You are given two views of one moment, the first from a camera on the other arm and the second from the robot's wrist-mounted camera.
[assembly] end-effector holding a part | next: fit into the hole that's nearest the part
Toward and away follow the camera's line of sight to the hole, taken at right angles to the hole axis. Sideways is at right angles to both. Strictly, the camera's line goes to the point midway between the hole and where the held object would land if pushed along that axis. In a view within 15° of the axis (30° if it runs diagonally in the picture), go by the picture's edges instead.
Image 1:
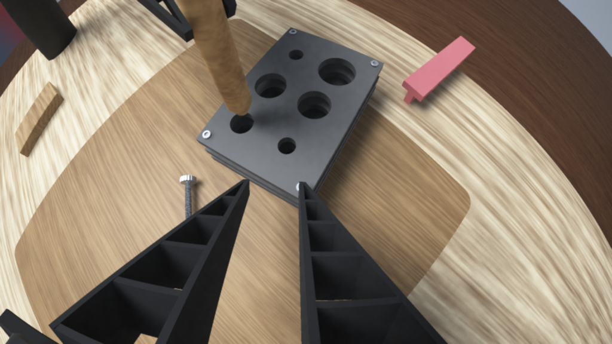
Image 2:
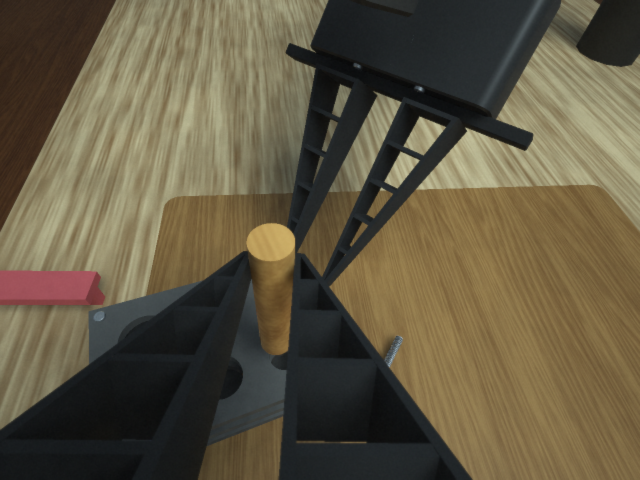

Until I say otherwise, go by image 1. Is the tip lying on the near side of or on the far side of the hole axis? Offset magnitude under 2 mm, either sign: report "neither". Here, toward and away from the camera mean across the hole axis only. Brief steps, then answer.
Image 1: tip at (242,109), hole at (241,122)
Image 2: tip at (277,347), hole at (284,355)
Let g be the gap along the axis, d the offset away from image 1's camera, and s the offset to the right in image 1
s ≈ 3.3 mm
In image 1 it looks 6.5 mm out along the axis: 0.55 g + 0.83 d - 0.02 s = 6.5
In image 2 it looks 3.8 mm out along the axis: 0.35 g - 0.89 d + 0.28 s = 3.8
Solving: g = 10.6 mm, d = 0.9 mm
So: neither

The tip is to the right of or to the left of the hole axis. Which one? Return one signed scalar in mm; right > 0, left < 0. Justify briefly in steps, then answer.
Tip at (242,109), hole at (241,122)
Gap along the axis ≈ 10.5 mm
Pushed straight in, it lands at (246,119)
Its miss has a component of 5.5 px right
Scale that way ≈ 1.67 px/mm
Offset = 5.5 / 1.67 = 3.3 mm
So: 3.3
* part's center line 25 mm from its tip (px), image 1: (231,82)
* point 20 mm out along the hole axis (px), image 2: (283,339)
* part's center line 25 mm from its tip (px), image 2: (275,324)
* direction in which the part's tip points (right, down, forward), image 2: [-0.07, 0.62, 0.78]
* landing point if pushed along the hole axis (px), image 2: (277,355)
